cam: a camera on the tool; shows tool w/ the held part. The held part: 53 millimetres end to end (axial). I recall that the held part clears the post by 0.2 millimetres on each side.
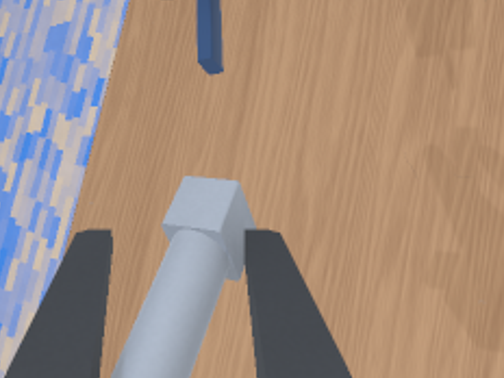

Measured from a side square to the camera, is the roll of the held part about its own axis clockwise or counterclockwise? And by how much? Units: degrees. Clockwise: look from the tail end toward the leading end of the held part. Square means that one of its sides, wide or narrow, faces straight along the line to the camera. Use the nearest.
Counterclockwise, 29 deg

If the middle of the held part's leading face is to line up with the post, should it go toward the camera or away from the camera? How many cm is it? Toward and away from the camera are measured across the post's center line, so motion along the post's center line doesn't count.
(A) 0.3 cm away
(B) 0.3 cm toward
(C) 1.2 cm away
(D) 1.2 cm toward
B

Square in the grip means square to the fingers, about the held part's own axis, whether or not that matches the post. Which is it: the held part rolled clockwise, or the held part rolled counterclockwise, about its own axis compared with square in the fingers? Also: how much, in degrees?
Counterclockwise, 19 deg

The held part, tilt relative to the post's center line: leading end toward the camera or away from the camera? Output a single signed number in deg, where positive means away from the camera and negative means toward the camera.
+19

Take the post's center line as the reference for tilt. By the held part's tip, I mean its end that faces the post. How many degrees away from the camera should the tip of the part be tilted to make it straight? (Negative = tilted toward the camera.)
-19°

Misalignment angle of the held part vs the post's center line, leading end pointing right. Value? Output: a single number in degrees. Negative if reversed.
+20

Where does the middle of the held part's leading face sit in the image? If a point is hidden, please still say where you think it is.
(221, 202)

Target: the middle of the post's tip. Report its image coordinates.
(210, 66)

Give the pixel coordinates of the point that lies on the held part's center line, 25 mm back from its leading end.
(163, 345)

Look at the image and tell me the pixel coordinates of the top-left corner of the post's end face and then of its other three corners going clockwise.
(196, 61), (211, 57), (224, 72), (209, 75)

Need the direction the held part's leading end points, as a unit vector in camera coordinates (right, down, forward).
[0.36, -0.65, 0.67]

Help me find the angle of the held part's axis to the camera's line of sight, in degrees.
57 deg

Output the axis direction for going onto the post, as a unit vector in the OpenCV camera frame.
[0.00, -0.88, 0.47]

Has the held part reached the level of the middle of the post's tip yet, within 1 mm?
No

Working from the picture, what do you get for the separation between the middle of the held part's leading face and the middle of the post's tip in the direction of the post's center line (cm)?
2.4 cm

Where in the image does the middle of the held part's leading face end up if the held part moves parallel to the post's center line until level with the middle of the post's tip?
(217, 75)
